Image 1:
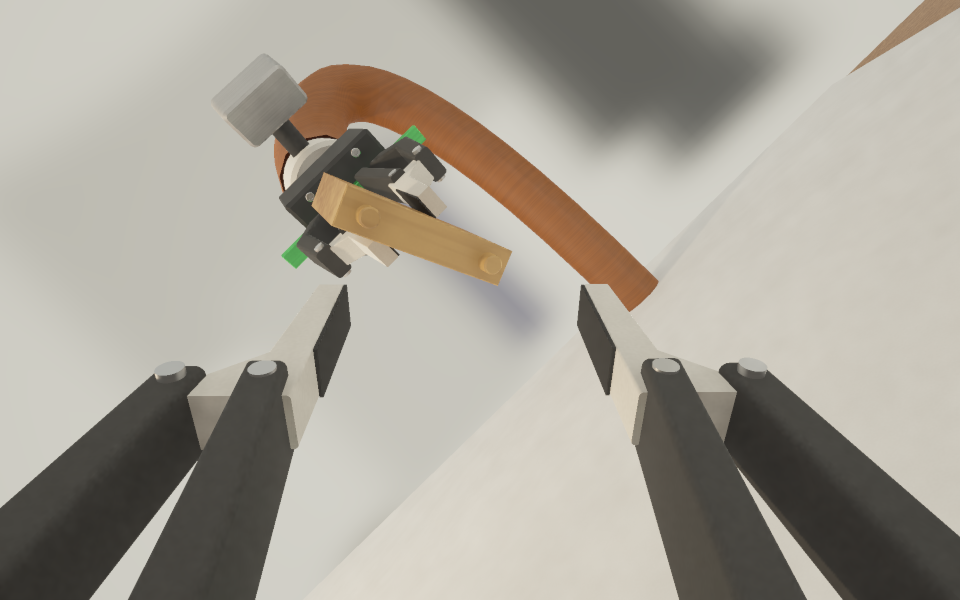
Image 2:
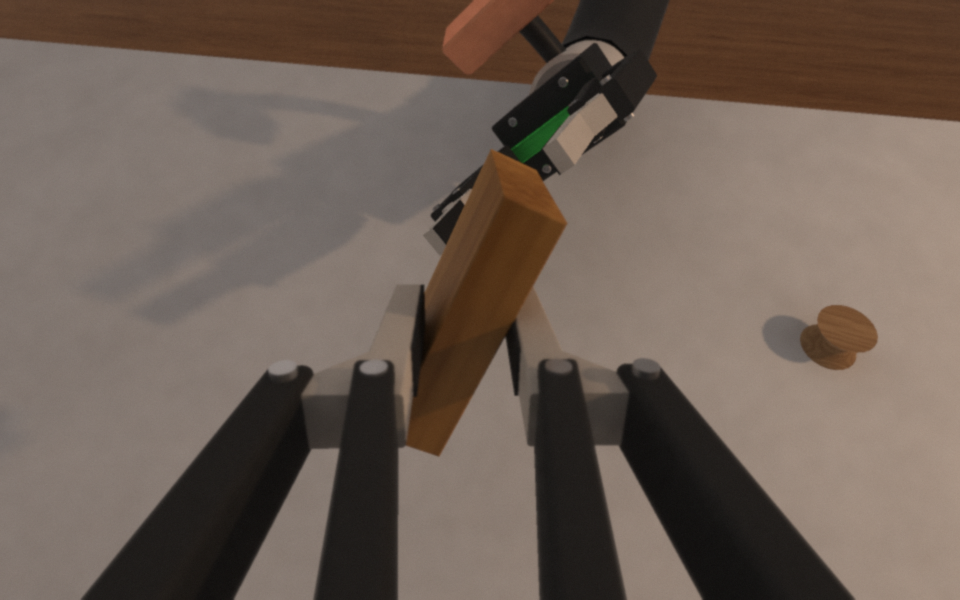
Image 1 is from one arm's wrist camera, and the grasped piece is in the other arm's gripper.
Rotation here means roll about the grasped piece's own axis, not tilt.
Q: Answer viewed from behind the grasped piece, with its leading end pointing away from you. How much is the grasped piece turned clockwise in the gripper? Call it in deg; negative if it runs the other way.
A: 24
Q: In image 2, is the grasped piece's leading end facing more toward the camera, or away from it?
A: Away
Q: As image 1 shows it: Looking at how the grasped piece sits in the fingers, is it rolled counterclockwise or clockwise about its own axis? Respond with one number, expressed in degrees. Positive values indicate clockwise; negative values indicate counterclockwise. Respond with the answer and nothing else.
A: -24
